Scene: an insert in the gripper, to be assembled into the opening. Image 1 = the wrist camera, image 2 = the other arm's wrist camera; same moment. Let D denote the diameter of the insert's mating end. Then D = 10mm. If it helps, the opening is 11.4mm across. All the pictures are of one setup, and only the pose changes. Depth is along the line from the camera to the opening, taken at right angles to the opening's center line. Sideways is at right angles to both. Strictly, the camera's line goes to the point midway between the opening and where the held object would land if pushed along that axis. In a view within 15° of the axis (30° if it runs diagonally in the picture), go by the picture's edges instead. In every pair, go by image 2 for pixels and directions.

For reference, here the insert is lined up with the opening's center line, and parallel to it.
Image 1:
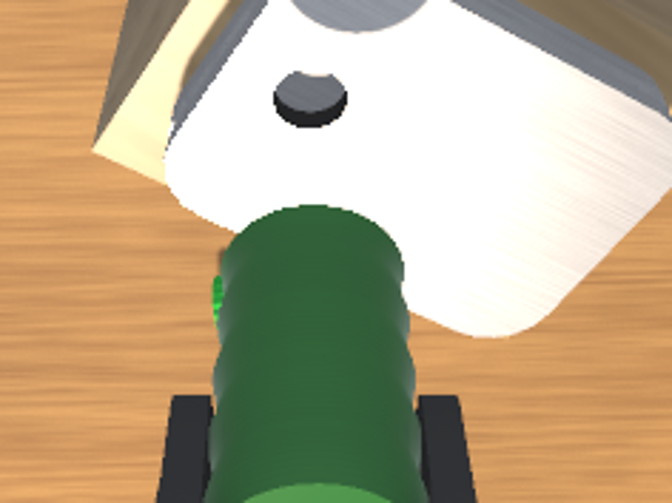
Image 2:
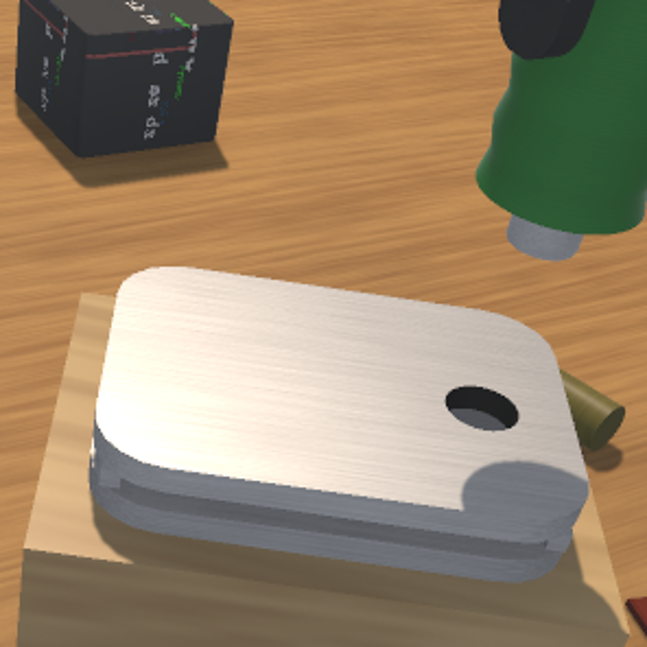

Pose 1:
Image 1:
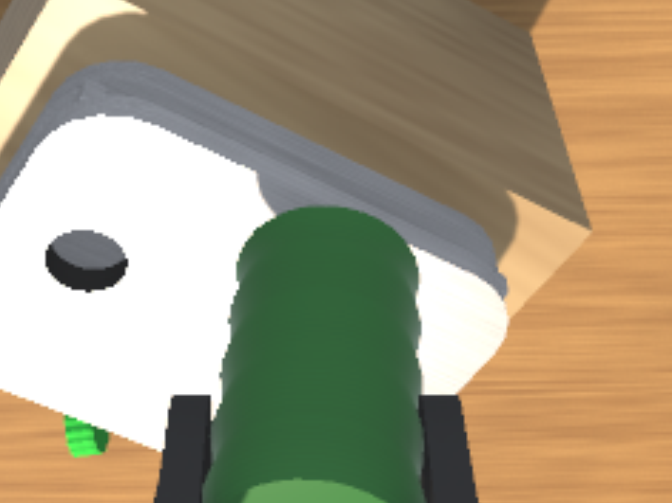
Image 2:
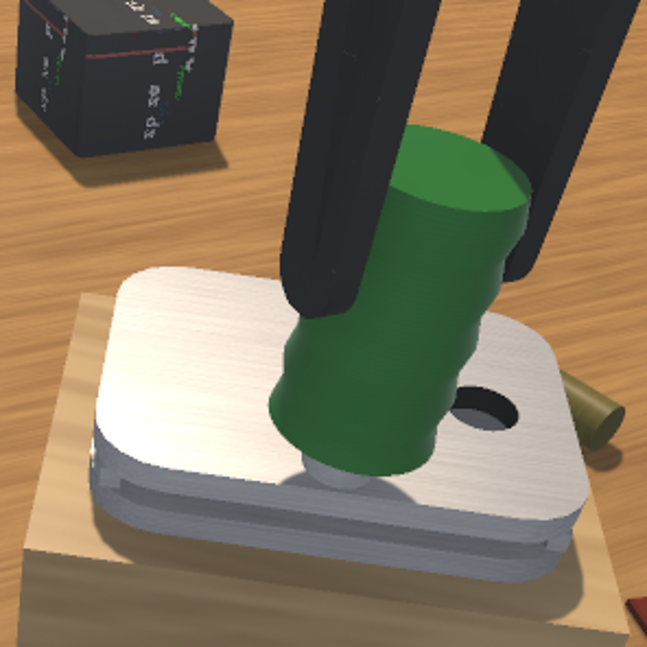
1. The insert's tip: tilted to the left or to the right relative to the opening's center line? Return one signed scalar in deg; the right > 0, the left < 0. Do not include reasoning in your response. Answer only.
-3

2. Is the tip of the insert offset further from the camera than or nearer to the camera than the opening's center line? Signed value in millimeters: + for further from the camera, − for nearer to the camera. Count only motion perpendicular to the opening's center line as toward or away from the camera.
-29.2

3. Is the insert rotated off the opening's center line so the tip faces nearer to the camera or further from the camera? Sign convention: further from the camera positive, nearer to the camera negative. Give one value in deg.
-2
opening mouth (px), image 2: (482, 408)

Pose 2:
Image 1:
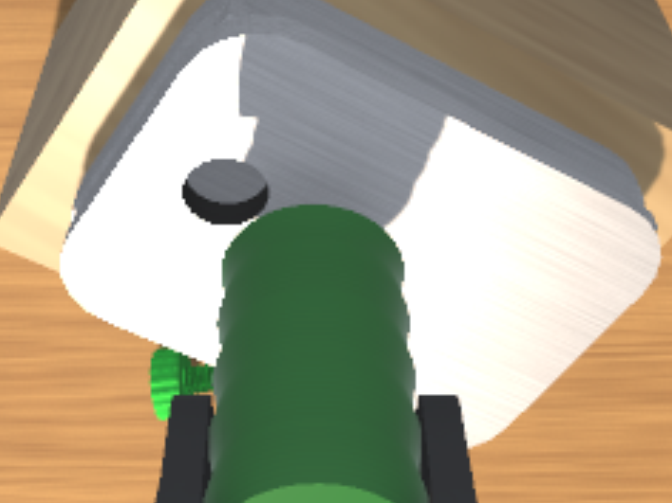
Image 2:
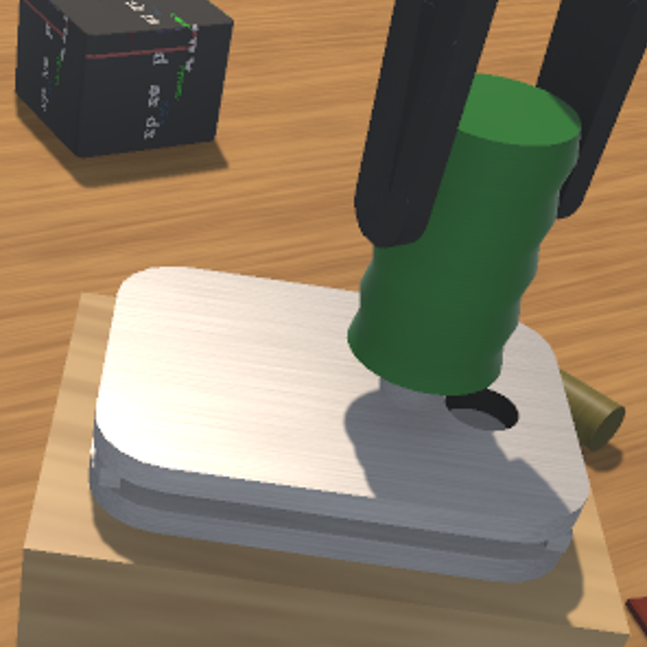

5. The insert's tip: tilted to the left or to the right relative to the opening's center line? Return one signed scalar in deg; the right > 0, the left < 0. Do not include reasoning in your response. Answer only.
0

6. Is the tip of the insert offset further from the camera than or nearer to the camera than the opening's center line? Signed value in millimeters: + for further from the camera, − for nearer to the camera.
-5.3

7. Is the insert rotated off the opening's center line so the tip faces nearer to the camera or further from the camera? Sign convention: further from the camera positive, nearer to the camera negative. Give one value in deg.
0
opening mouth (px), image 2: (482, 408)
